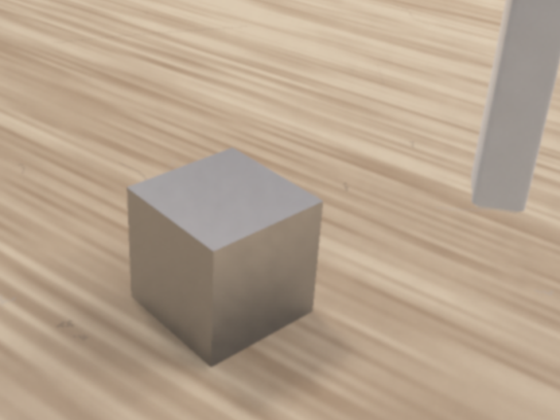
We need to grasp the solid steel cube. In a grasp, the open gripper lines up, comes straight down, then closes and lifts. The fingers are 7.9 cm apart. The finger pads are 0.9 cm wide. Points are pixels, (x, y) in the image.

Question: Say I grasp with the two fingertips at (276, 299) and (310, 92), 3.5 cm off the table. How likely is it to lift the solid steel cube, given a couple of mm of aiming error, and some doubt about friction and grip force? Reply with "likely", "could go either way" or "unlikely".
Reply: unlikely
